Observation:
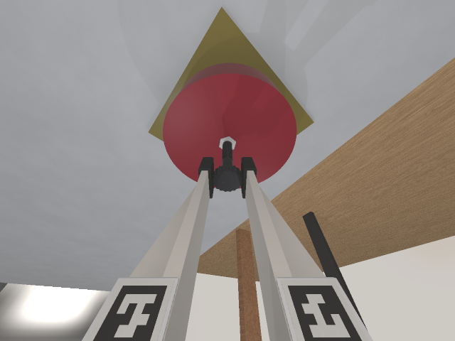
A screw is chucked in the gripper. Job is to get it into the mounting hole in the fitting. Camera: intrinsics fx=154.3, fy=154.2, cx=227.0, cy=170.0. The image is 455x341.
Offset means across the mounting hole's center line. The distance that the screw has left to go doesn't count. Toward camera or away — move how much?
2.2 mm away from the camera.
